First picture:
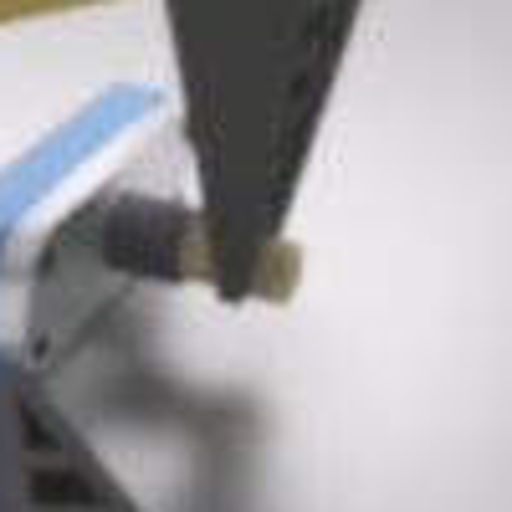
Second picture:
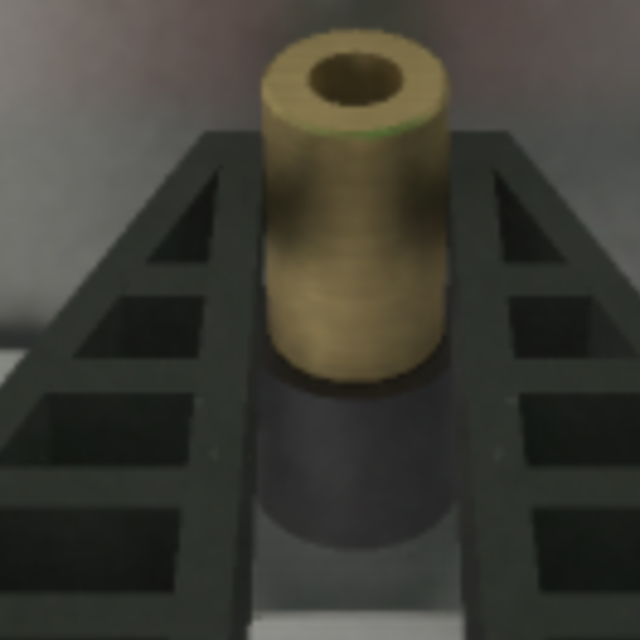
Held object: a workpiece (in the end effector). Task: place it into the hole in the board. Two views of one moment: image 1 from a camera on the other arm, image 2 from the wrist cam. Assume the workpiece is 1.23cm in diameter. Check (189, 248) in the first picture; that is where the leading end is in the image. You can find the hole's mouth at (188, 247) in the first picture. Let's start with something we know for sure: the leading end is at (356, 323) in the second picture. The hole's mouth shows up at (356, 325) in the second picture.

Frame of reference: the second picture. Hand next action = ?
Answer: It's lined up and straight, so slide it straight in.
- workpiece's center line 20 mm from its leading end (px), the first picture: (291, 274)
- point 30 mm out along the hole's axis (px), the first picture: (342, 287)
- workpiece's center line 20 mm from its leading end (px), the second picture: (355, 89)
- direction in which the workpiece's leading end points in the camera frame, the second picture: [0.00, 0.82, 0.58]
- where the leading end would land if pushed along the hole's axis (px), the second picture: (356, 324)
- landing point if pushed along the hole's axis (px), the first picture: (188, 247)
